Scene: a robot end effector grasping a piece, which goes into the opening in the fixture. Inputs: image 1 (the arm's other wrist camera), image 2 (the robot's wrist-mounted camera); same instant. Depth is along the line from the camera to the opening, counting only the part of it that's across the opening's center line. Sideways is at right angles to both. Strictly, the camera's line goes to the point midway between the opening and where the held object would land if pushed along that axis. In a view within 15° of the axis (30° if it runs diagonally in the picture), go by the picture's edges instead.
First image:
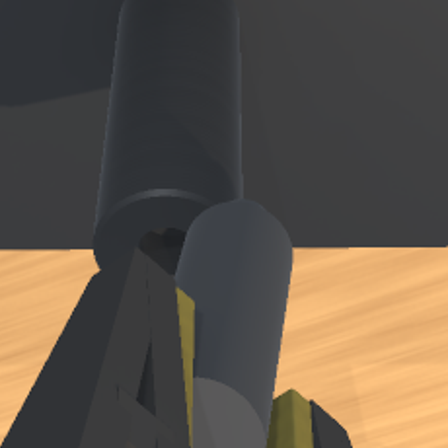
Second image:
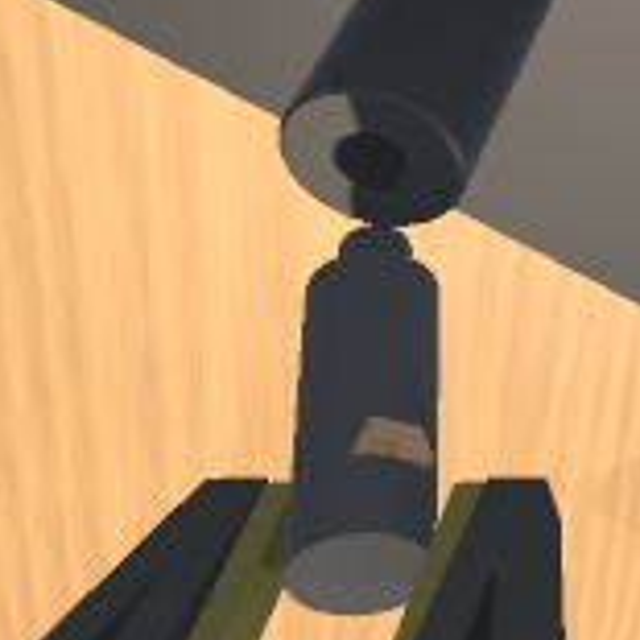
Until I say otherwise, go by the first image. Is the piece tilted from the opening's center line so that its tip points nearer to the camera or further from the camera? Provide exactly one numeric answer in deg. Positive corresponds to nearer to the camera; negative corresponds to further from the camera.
-15

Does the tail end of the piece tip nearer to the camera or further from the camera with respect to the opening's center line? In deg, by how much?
15 degrees nearer
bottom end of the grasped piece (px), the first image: (244, 225)
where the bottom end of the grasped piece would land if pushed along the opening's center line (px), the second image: (379, 239)
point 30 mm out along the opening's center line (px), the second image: (189, 499)
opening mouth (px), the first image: (167, 251)
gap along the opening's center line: 0.8 mm
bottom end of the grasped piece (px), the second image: (375, 247)
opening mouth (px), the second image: (371, 162)

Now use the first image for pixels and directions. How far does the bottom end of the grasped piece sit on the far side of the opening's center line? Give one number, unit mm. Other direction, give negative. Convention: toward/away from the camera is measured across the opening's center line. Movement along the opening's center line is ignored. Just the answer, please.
-3.8

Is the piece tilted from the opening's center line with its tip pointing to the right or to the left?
right

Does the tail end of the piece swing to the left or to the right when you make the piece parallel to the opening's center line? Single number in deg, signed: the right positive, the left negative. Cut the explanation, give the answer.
7
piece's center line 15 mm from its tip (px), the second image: (368, 407)
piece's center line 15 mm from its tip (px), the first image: (223, 324)
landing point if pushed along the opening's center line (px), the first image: (244, 218)

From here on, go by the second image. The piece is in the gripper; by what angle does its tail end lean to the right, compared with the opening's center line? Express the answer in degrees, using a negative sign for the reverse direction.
16

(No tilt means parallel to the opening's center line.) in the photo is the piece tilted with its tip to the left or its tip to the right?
left
